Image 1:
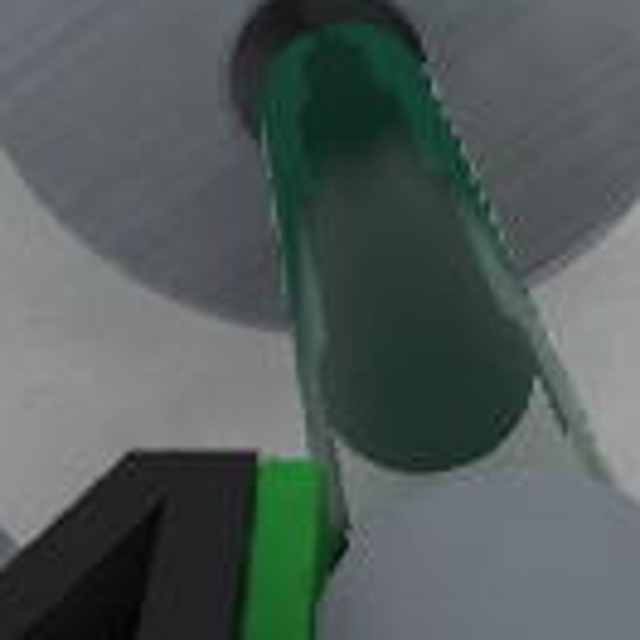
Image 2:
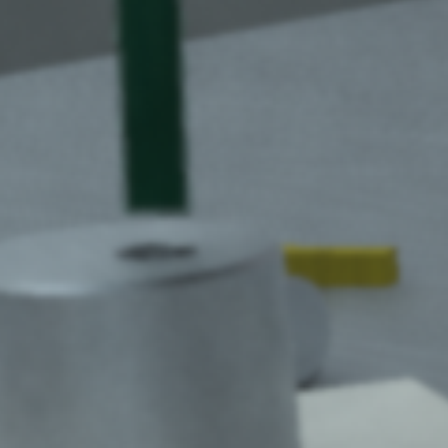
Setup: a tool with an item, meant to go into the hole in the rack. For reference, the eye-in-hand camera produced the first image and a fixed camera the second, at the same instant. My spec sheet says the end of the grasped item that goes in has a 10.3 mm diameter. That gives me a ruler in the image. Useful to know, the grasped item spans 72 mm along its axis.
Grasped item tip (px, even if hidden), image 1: (345, 102)
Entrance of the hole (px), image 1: (327, 82)
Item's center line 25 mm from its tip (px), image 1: (389, 249)
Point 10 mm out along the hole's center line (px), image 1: (311, 131)
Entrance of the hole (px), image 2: (158, 251)
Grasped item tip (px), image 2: (157, 216)
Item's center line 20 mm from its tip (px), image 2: (151, 79)
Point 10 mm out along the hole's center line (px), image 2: (151, 183)
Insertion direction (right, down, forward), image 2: [0.10, 0.99, 0.02]
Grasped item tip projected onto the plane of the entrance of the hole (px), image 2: (160, 248)
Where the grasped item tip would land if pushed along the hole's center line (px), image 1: (352, 80)

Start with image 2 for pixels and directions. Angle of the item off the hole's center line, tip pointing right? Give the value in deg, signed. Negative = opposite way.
-3

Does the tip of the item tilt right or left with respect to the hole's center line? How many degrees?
3° left

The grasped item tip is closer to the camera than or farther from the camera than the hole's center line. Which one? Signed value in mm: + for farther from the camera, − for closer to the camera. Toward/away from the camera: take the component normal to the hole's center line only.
1

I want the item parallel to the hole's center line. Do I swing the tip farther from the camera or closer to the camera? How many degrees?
9° farther

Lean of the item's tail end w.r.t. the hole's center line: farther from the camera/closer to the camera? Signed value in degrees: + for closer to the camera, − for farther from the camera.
-9

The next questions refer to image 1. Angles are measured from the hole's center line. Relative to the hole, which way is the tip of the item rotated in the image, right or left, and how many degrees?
Left, 9 degrees
